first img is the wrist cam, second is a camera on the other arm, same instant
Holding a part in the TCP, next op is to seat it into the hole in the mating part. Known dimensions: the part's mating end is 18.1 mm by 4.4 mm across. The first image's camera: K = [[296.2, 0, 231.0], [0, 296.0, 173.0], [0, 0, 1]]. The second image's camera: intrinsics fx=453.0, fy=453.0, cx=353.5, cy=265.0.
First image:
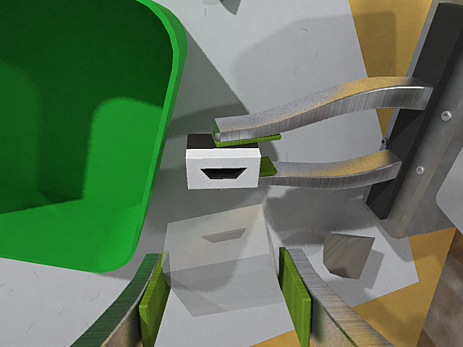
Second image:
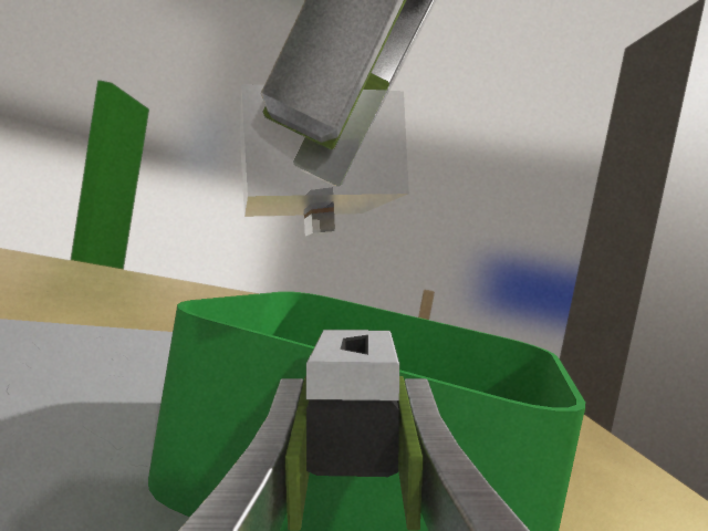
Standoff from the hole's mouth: 25.6 mm
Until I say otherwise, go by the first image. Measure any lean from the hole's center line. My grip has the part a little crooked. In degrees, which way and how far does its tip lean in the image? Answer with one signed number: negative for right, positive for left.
-2°
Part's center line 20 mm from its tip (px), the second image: [313, 148]
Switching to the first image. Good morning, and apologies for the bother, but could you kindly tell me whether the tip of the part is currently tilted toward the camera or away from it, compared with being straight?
Toward
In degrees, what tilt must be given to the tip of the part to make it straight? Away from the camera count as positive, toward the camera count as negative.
+3°
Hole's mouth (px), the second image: [354, 343]
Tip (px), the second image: [318, 234]
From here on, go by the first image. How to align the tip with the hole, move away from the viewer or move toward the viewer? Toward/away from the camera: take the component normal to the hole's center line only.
Toward
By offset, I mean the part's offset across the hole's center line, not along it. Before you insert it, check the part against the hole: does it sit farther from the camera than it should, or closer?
Farther
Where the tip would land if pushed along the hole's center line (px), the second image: [317, 342]
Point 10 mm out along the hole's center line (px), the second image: [355, 301]
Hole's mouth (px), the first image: [223, 173]
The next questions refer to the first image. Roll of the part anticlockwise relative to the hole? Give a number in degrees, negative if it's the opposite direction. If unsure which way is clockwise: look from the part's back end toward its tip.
16
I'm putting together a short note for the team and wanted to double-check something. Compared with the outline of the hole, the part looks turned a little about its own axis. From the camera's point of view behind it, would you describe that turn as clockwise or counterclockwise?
Counterclockwise
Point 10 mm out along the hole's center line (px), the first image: [224, 187]
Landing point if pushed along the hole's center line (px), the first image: [221, 188]
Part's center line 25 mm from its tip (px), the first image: [226, 282]
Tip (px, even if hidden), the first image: [224, 227]
